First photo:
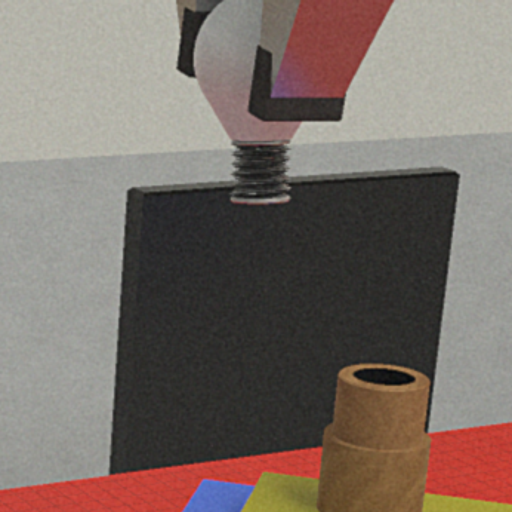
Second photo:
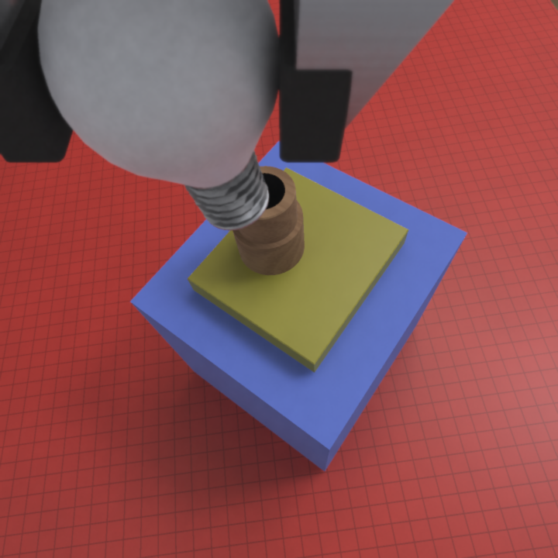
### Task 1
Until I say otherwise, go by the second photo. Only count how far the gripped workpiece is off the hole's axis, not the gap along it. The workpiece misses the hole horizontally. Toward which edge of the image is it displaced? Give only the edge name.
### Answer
left
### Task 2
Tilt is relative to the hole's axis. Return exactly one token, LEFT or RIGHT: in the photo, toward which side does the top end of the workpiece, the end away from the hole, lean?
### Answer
LEFT
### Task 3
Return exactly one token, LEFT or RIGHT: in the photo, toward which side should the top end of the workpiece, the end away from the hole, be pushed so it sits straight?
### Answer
RIGHT
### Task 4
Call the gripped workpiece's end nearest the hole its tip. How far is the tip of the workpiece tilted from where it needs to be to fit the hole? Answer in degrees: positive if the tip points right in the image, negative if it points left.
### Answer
+7°
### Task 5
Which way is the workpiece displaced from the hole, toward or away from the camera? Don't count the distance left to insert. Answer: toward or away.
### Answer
toward
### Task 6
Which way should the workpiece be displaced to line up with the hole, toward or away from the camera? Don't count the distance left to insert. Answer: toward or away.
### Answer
away
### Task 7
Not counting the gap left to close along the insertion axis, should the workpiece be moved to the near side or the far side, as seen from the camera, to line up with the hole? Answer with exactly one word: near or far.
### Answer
far
